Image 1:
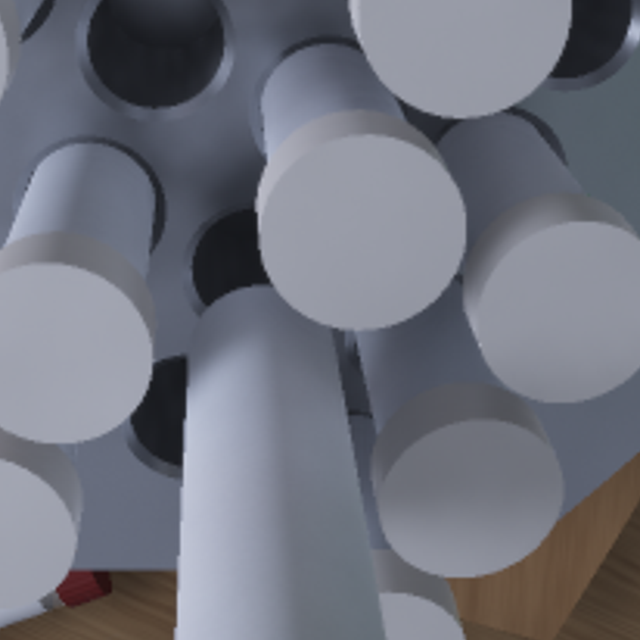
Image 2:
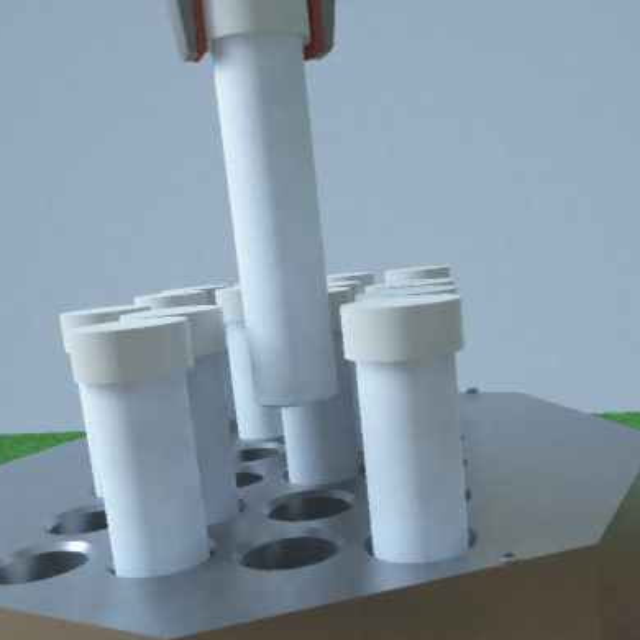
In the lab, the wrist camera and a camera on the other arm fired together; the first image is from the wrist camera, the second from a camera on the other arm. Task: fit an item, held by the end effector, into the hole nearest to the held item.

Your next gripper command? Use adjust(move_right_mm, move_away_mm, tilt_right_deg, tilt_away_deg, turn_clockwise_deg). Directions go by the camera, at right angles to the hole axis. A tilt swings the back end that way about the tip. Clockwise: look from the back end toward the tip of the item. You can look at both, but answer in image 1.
adjust(0.2, -0.2, 0, 0, 0)
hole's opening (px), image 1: [257, 273]
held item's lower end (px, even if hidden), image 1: [261, 350]
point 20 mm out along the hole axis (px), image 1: [260, 316]
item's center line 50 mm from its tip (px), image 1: [271, 508]
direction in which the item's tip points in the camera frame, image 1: [-0.03, -0.30, 0.95]
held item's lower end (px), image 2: [297, 399]
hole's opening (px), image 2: [309, 504]
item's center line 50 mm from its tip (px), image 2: [277, 230]
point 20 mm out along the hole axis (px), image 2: [302, 441]
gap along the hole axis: 33.4 mm
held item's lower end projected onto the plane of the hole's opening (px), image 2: [308, 504]
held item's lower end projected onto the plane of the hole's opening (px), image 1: [256, 274]
